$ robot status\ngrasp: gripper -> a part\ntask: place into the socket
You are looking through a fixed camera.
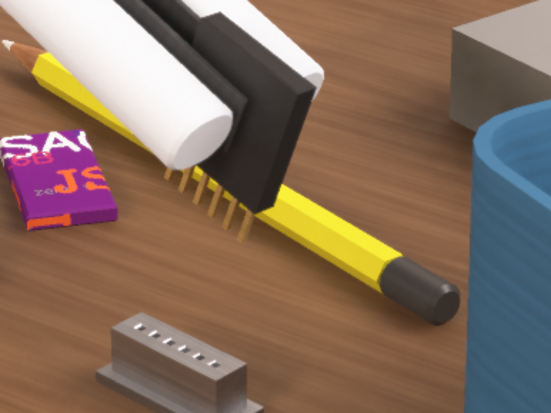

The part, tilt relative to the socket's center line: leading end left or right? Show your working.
Leading end at [204, 208]
30 mm back along its center line: [254, 61]
If it were straight, that would be at [202, 41]
The difference has a component of 51.9 px right
At about 6.33 px/mm, that's 51.9 / 6.33 = 8.2 mm
Its back end leans asin(8.2 / 30) = 16° that way, so its leading end points left
=> Left
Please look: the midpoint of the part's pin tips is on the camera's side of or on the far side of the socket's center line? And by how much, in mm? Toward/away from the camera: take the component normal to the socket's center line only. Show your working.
Leading end at [204, 208], socket at [177, 345]
Gap along the axis ≈ 28.1 mm
Pushed straight in, it lands at [206, 357]
Its miss has a component of 12.4 px towards the camera
Scale that way ≈ 3.06 px/mm
Offset = 12.4 / 3.06 = 4.1 mm
=> Camera's side, 4.1 mm
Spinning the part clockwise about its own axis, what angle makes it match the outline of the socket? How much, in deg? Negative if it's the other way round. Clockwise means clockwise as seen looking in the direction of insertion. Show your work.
Across its leading end, its midline runs from [166, 176] to [243, 242]
Matched to the socket, that would run from [166, 176] to [243, 242]
So it's rolled about 0°
=> 0
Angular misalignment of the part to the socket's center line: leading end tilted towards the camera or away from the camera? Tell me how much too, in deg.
Away, 9°
